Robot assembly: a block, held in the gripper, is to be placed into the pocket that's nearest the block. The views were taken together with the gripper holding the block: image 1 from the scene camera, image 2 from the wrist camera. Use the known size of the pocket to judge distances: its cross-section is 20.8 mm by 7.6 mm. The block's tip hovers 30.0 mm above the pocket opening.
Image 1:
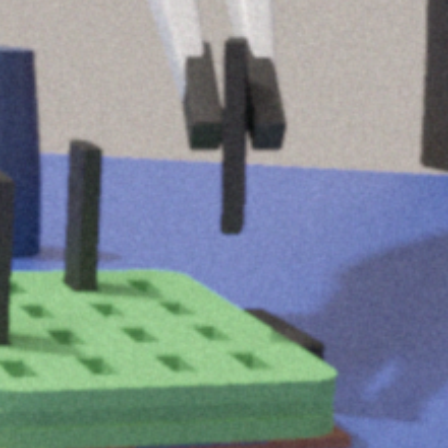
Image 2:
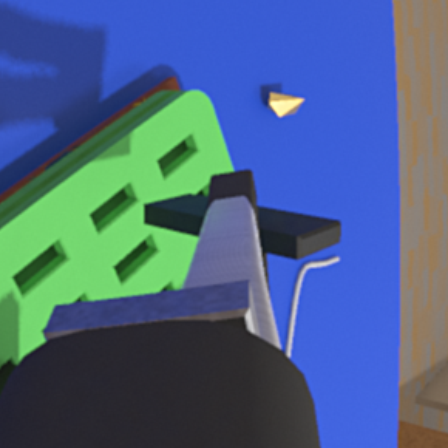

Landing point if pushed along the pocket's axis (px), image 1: (227, 329)

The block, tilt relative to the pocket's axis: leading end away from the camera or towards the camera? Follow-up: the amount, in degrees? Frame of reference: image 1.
Towards, 1°
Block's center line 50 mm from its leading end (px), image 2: (298, 235)
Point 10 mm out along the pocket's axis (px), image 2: (134, 210)
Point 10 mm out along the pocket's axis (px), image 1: (214, 299)
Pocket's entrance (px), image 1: (212, 332)

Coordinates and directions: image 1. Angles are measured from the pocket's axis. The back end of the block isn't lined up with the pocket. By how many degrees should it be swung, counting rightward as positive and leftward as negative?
+2°

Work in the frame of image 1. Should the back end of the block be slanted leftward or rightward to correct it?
It should be slanted rightward.

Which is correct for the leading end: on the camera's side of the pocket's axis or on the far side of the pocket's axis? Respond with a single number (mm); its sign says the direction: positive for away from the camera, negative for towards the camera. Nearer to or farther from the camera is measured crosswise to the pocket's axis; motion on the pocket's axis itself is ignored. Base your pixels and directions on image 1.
5.0
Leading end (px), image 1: (232, 230)

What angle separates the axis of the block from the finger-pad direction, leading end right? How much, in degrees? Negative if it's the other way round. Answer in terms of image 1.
0
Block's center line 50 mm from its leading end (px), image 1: (236, 63)
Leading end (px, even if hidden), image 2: (165, 207)

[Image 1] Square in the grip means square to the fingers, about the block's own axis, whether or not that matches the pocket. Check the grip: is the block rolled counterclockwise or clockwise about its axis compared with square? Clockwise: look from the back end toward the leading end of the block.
Clockwise
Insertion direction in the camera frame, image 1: [-0.06, 0.99, 0.14]
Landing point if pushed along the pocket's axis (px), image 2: (102, 198)
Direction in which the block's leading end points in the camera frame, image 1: [-0.03, 0.99, 0.12]
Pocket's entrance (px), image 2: (115, 207)

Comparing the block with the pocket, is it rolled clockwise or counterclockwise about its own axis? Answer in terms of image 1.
Clockwise
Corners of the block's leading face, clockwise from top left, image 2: (143, 205), (185, 196), (185, 209), (144, 220)
